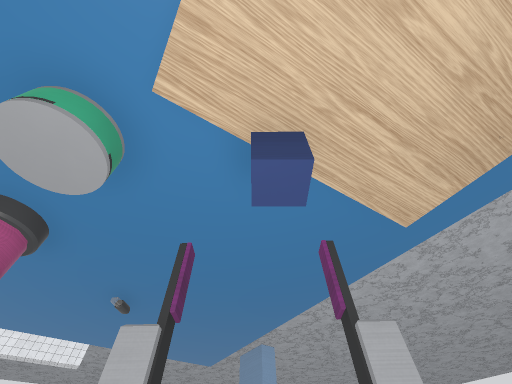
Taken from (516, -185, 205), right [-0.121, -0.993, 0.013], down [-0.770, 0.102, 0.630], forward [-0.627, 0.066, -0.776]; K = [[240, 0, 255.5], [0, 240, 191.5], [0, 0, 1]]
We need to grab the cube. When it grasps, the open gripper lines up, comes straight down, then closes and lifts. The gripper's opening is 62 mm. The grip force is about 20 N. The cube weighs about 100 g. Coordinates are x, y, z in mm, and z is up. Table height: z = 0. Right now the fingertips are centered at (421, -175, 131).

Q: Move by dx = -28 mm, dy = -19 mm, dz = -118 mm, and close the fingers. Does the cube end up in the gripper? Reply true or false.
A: true

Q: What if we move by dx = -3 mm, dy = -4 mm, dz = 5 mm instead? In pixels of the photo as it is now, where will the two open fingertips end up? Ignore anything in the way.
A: (201, 260) and (330, 257)

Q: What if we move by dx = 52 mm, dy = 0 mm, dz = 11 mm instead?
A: (142, 176) and (335, 172)

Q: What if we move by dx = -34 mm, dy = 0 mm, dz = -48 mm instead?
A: (219, 223) and (303, 221)

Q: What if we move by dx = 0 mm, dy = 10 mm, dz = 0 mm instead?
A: (174, 249) and (299, 247)

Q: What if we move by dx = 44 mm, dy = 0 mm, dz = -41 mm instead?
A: (184, 129) and (305, 127)

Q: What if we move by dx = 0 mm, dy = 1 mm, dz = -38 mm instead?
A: (203, 197) and (303, 195)

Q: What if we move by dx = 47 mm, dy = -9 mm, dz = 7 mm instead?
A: (176, 176) and (357, 173)

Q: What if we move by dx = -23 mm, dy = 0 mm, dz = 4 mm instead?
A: (204, 281) and (319, 279)
